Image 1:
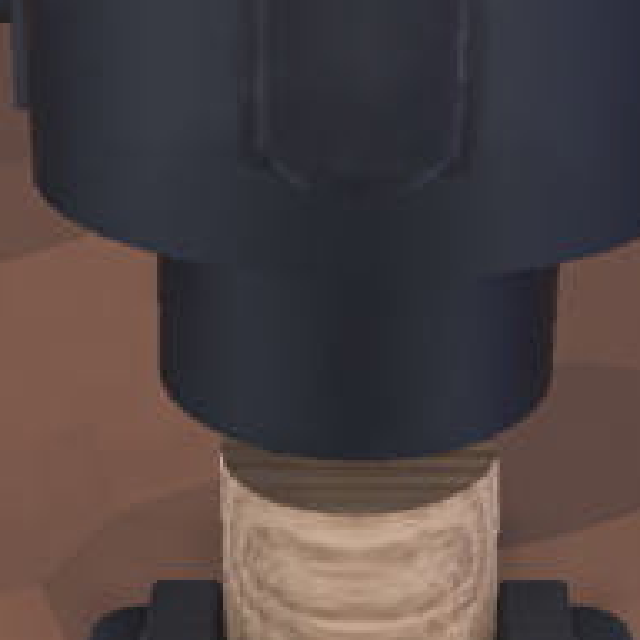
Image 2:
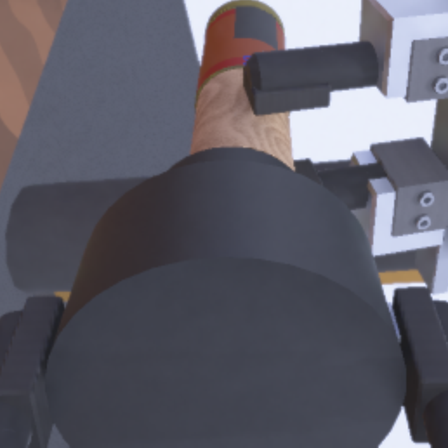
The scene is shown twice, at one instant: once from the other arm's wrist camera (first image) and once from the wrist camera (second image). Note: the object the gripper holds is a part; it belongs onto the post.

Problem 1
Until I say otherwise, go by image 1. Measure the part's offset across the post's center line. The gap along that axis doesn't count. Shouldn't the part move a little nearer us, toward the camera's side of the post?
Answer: Yes
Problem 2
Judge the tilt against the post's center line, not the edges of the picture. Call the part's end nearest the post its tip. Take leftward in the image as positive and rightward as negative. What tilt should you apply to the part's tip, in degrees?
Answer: -2°
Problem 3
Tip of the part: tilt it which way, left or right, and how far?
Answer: 2° to the right
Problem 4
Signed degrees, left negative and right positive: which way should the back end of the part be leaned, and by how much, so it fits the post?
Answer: -2°
